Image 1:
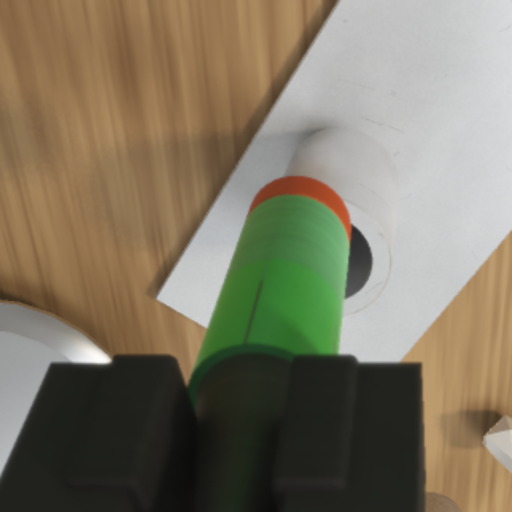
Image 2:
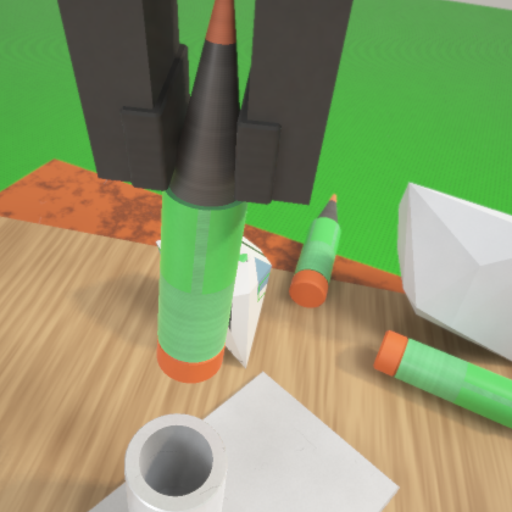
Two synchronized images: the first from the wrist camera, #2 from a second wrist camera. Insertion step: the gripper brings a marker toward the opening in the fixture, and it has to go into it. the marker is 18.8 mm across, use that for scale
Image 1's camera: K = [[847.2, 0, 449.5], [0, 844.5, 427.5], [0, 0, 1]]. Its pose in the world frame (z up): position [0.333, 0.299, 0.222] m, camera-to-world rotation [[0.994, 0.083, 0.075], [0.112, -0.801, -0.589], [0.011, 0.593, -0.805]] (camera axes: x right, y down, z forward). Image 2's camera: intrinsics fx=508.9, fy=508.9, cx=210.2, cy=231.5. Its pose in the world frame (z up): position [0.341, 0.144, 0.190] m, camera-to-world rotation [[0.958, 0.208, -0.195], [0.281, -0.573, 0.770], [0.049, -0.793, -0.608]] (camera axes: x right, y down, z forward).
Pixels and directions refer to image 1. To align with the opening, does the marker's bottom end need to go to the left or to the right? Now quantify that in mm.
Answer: right, 6.5 mm
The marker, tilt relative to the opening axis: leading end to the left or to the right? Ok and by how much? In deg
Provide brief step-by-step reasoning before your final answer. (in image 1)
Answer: Leading end at [300, 223]
50 mm back along its center line: [268, 369]
If it were straight, that would be at [252, 367]
The difference has a component of 15.2 px to the right
At about 7.46 px/mm, that's 15.2 / 7.46 = 2.0 mm
Its rear end leans asin(2.0 / 50) = 2° that way, so its leading end points to the left
Answer: left, 2 degrees
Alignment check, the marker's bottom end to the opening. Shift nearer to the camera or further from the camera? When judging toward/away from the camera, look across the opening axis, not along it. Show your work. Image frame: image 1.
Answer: Image 1: leading end at [300, 223], opening at [324, 259]
Image 2: leading end at [189, 357], opening at [176, 458]
Let g be the gap along the axis, d the offset away from image 1's camera, and s the offset to the right in image 1
s ≈ -6.5 mm
In image 1 it looks -5.3 mm out along the axis: 0.44 g + 0.9 d + 0.03 s = -5.3
In image 2 it looks 26.4 mm out along the axis: 0.48 g - 0.74 d - 0.47 s = 26.4
Solving: g = 22.7 mm, d = -16.8 mm
Answer: further
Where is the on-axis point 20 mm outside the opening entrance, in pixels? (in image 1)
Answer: [313, 302]
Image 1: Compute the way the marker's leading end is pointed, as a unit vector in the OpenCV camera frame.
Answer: [-0.05, -0.60, 0.80]
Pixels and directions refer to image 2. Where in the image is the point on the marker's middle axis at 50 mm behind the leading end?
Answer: [203, 217]
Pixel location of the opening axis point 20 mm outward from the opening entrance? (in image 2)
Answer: [176, 418]
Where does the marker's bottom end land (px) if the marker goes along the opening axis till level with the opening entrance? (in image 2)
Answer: [187, 404]
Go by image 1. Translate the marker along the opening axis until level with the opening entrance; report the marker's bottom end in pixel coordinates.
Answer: [314, 179]
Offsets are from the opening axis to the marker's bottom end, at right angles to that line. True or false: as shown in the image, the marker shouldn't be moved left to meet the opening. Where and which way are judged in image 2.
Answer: False
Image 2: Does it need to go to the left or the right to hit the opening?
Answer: left
